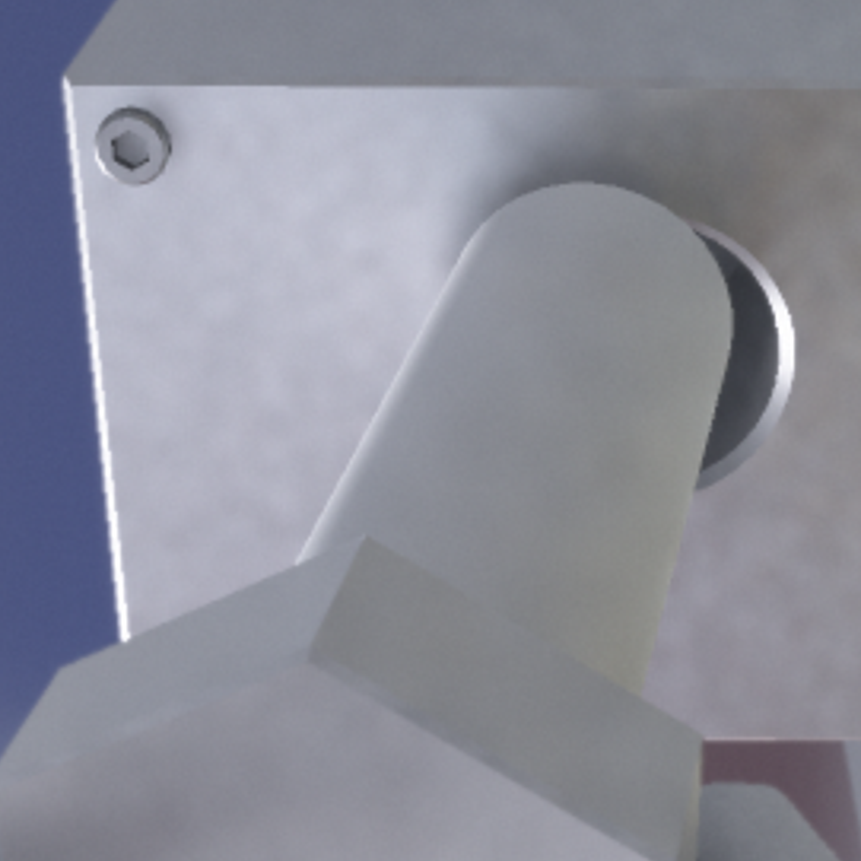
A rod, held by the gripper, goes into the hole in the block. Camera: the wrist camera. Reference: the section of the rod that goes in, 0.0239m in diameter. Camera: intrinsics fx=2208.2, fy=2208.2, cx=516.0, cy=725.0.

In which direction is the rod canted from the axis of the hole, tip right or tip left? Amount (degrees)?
10° right
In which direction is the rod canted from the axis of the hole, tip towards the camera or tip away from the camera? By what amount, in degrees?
2° towards
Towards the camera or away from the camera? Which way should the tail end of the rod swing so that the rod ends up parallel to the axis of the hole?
Towards
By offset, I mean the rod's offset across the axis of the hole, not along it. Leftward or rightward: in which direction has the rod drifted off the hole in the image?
Leftward
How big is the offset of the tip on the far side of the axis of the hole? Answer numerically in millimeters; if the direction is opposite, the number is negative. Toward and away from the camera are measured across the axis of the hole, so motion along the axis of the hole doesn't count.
-7
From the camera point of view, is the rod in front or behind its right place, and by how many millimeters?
In front, 7 mm
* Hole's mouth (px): [639, 363]
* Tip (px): [589, 321]
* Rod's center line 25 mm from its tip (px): [535, 459]
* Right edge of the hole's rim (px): [781, 354]
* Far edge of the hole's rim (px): [644, 491]
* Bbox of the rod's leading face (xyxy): [450, 183, 731, 449]
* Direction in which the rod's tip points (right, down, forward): [0.19, -0.56, 0.81]
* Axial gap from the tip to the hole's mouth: 7 mm
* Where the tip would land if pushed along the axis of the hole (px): [588, 292]
